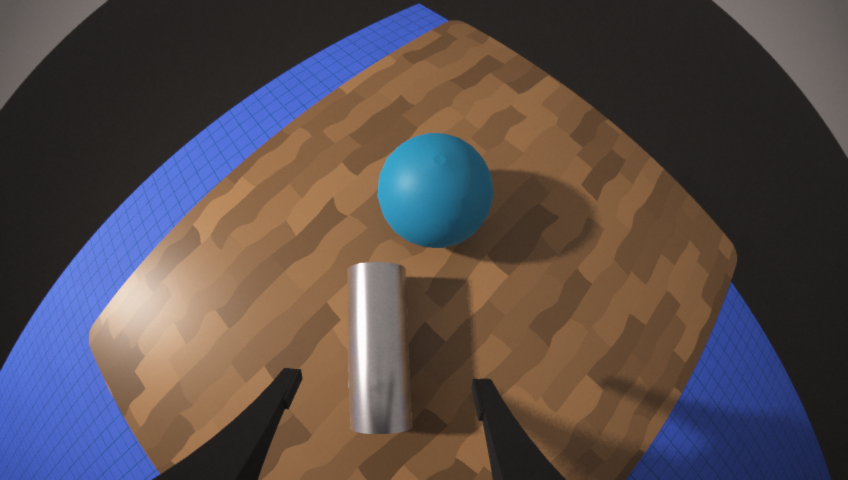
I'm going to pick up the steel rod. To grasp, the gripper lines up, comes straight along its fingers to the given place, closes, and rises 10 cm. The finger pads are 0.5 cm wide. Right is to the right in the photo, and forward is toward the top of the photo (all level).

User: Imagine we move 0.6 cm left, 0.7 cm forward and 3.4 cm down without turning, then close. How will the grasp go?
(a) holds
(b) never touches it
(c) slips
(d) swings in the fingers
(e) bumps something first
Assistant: a
